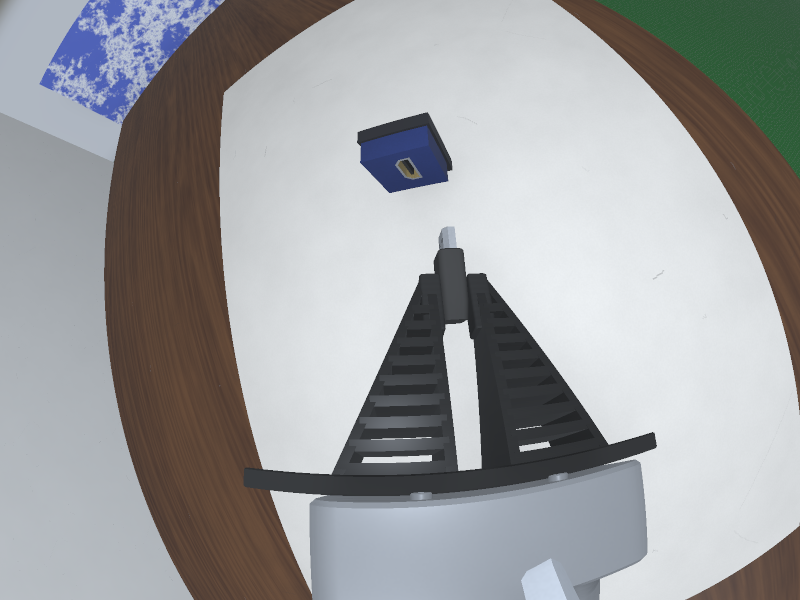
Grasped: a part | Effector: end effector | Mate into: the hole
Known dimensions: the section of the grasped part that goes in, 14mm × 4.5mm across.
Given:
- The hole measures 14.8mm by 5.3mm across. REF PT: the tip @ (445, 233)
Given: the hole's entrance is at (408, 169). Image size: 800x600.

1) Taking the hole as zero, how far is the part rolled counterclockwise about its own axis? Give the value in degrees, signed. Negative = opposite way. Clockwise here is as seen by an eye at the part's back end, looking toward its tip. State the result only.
-24
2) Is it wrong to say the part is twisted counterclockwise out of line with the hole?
Yes
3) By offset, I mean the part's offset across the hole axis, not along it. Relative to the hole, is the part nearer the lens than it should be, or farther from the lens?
Farther
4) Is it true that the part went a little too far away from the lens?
Yes
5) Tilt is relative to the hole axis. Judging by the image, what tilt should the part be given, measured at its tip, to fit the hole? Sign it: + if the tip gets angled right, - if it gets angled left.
2°
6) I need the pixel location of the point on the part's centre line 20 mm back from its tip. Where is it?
(450, 282)
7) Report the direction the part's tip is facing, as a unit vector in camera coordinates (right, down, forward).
[-0.05, -0.98, 0.18]
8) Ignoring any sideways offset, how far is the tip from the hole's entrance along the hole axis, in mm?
28.6 mm
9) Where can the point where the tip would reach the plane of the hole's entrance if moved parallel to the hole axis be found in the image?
(440, 171)
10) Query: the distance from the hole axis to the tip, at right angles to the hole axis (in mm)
13.8
